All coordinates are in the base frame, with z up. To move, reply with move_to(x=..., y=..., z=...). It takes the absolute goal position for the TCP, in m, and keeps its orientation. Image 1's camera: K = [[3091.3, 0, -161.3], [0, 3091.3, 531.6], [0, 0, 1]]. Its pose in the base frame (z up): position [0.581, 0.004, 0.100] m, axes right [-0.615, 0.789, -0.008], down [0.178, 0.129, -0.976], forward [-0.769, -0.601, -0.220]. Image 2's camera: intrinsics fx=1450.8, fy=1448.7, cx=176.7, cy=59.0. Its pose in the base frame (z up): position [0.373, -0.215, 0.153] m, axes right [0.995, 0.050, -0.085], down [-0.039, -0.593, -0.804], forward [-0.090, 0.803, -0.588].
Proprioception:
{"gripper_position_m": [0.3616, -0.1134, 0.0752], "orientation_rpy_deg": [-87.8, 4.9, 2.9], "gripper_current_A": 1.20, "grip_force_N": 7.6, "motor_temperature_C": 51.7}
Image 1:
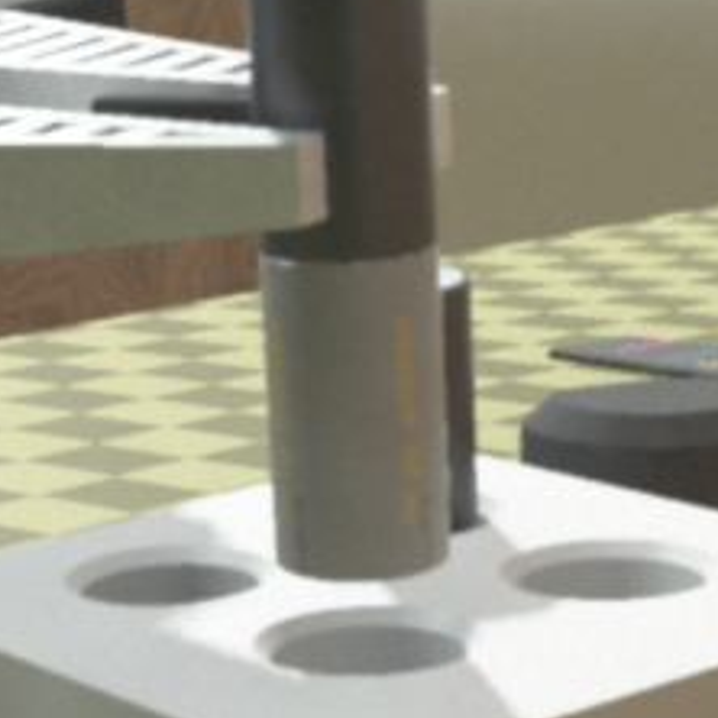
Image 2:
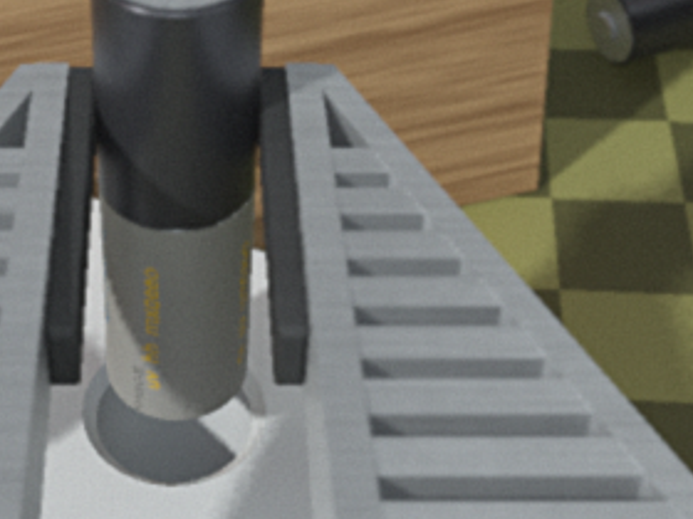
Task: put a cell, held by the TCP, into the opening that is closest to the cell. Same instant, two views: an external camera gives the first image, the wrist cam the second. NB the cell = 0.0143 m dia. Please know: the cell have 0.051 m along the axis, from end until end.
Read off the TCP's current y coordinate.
-0.1134
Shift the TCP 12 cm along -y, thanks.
move_to(x=0.3616, y=-0.2334, z=0.0752)
